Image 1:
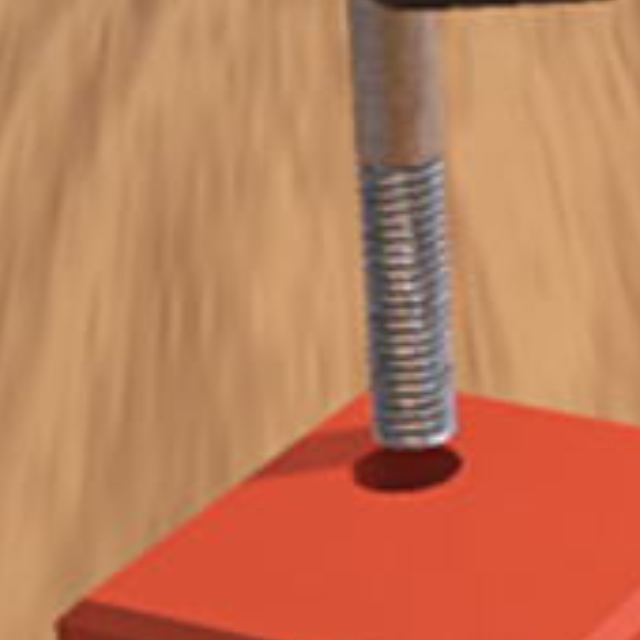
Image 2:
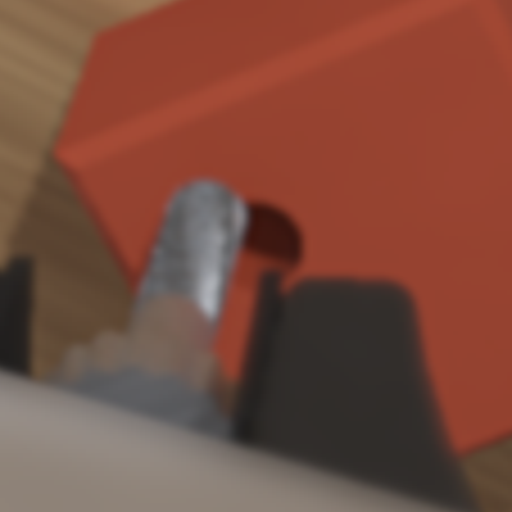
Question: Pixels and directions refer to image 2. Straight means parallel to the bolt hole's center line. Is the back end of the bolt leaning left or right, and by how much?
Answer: Left, 2°
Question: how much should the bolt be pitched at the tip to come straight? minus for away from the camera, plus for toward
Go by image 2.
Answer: +3°
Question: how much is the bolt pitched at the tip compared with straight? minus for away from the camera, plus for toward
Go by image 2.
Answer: -3°
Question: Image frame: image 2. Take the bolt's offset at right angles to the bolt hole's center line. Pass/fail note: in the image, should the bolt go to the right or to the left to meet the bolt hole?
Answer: To the right
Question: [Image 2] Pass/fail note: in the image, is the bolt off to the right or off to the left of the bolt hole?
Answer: Off to the left
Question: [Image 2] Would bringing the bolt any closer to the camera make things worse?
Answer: Yes
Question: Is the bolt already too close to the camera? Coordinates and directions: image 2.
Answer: Yes
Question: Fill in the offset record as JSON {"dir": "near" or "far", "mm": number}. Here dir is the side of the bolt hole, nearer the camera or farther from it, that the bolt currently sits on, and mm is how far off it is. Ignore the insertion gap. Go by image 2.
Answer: {"dir": "near", "mm": 2}
